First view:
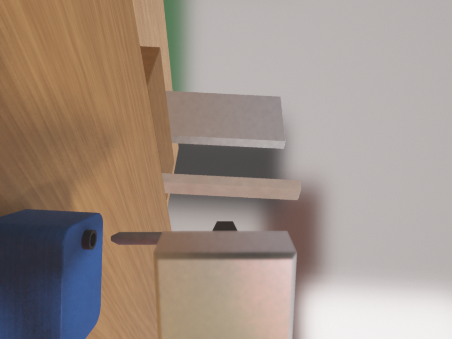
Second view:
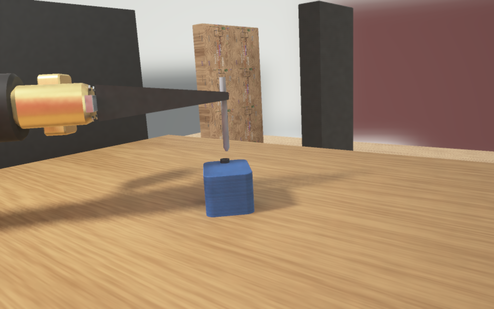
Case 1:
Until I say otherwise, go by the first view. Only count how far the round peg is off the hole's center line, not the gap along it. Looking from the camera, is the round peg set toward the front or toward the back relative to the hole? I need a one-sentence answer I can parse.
It is set toward the back.
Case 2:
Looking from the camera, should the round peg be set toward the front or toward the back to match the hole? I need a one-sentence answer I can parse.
It should be set toward the front.
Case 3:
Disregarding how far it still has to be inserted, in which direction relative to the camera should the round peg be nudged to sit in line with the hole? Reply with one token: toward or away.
toward
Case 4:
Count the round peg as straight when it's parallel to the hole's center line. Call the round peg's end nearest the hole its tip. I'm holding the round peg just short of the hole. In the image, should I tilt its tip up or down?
Up
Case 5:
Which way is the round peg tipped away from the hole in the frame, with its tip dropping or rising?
dropping
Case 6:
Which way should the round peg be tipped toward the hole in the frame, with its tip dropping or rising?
rising
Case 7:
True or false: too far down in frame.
False
